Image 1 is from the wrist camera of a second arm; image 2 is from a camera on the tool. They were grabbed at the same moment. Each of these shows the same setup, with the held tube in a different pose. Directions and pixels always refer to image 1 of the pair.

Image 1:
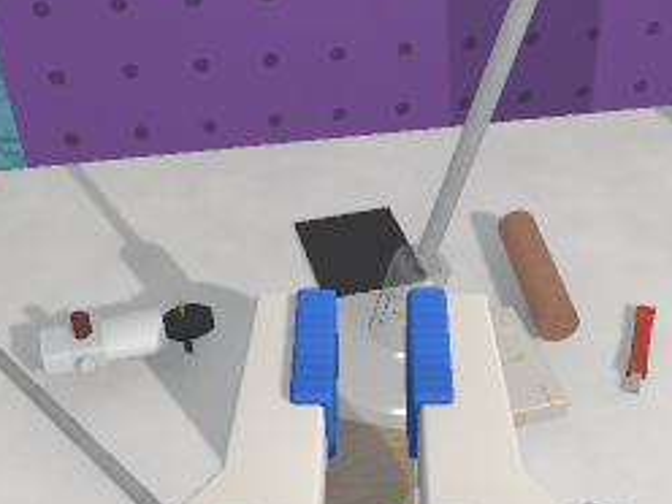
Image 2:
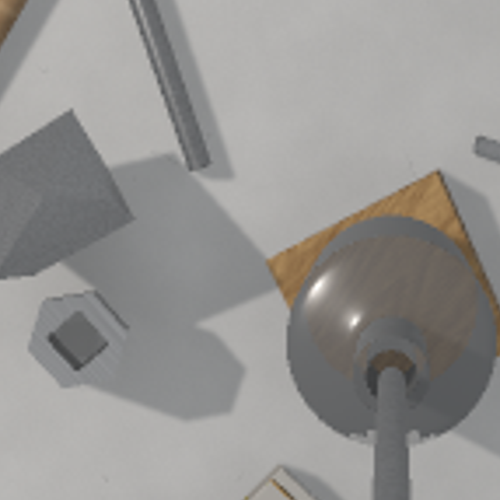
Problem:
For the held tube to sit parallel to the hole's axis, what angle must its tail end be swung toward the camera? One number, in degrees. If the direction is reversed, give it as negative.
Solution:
0
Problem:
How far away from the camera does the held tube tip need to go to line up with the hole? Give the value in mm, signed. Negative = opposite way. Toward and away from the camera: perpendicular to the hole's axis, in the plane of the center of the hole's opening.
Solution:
0.0
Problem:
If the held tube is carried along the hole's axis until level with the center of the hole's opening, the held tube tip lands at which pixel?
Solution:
[422, 262]
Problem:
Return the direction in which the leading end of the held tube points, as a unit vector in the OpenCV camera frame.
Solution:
[-0.25, 0.74, 0.63]

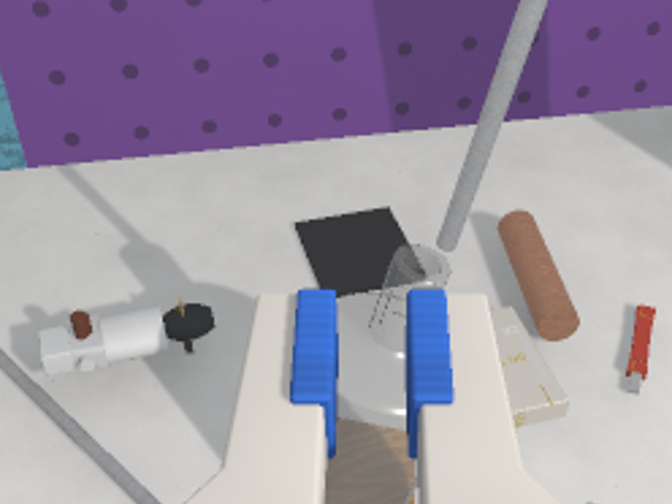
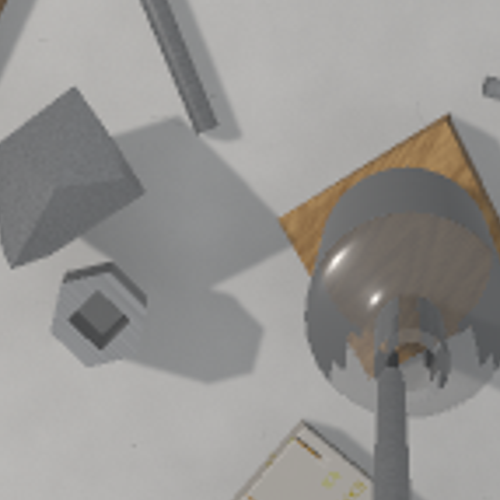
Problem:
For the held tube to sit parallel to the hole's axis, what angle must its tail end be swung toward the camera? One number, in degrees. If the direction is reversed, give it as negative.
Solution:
-7
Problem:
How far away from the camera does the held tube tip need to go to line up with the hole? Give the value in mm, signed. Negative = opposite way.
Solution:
+1.5
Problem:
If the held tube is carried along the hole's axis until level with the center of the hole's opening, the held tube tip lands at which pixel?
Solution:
[435, 270]
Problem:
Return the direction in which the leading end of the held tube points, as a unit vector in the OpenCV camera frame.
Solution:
[-0.19, 0.67, 0.71]

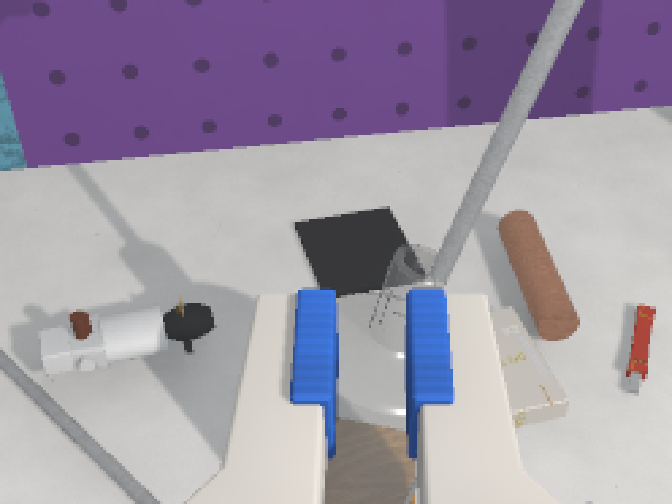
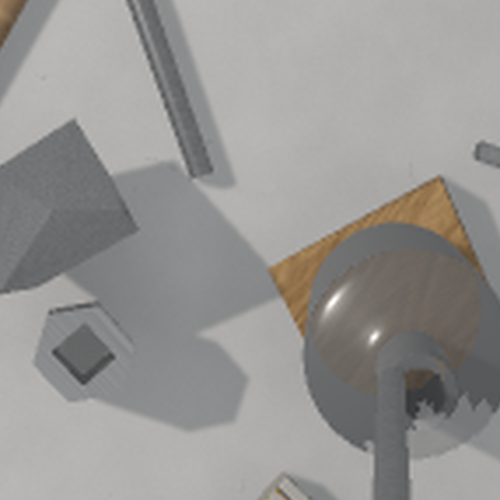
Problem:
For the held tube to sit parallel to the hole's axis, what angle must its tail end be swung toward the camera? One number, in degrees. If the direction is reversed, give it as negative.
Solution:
-1
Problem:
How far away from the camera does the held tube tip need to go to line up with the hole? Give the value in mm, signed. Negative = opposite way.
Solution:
+4.9
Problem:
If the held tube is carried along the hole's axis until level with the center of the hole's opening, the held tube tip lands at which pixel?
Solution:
[437, 278]
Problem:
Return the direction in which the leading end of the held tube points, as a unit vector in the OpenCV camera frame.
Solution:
[-0.29, 0.70, 0.65]
